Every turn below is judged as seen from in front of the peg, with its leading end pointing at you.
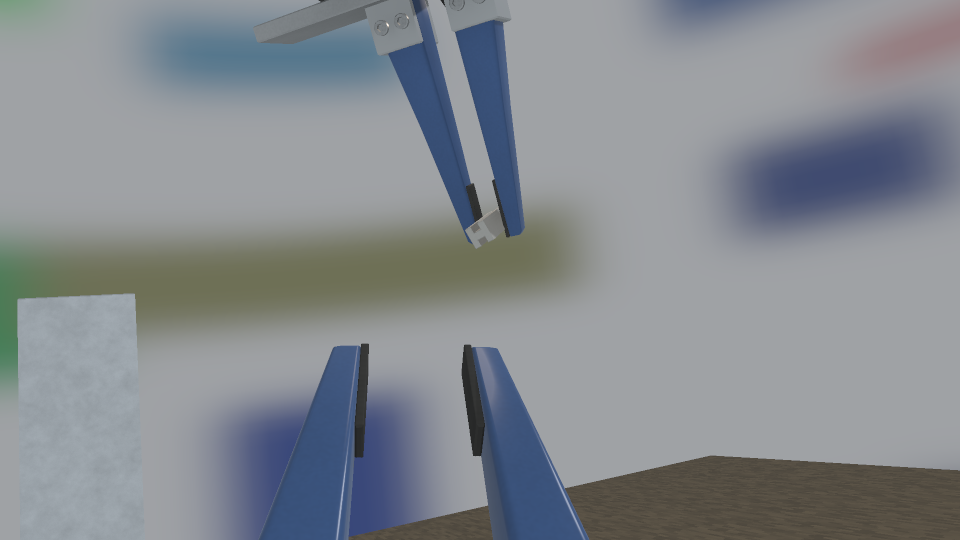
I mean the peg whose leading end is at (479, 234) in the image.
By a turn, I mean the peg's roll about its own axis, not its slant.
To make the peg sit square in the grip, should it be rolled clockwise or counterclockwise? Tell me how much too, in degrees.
clockwise, 16°
